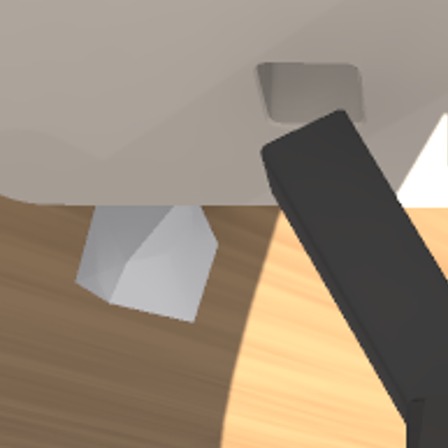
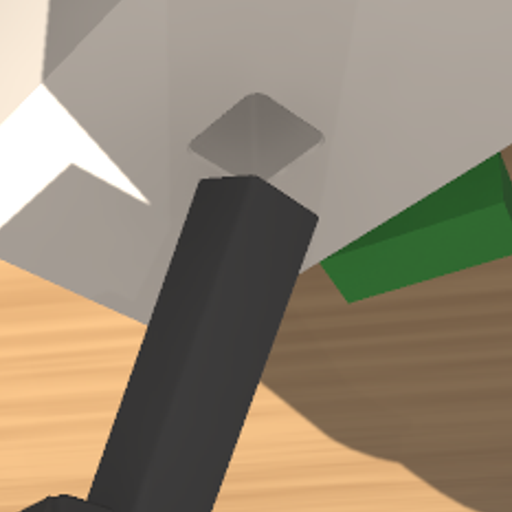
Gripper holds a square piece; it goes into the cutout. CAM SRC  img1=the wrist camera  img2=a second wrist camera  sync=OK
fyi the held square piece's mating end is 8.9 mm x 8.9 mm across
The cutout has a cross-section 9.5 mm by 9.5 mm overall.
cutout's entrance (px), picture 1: (311, 96)
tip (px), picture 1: (307, 152)
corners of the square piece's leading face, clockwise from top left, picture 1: (258, 146), (344, 105), (351, 157), (272, 196)
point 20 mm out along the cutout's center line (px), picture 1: (304, 284)
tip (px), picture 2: (259, 198)
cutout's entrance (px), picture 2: (255, 144)
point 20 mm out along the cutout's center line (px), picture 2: (260, 331)
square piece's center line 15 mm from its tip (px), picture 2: (203, 353)
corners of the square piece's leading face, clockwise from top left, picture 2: (196, 178), (255, 173), (323, 218), (262, 219)
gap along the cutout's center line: 6.1 mm
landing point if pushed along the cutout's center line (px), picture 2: (257, 143)
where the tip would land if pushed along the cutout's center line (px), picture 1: (309, 96)

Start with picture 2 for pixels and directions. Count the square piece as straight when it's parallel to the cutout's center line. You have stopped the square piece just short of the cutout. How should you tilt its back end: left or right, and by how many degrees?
Right, 22°

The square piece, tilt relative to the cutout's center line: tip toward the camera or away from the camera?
toward

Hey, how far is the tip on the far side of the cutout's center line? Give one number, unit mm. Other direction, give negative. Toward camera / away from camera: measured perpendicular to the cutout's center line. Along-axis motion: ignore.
-0.2

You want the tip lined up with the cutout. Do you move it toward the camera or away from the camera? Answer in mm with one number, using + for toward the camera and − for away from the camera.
-0.2

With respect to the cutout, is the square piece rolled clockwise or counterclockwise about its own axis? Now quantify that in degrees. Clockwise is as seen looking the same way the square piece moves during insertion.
0 degrees

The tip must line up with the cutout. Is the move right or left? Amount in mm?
left, 0.2 mm

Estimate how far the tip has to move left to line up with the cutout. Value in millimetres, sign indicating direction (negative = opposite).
0.2
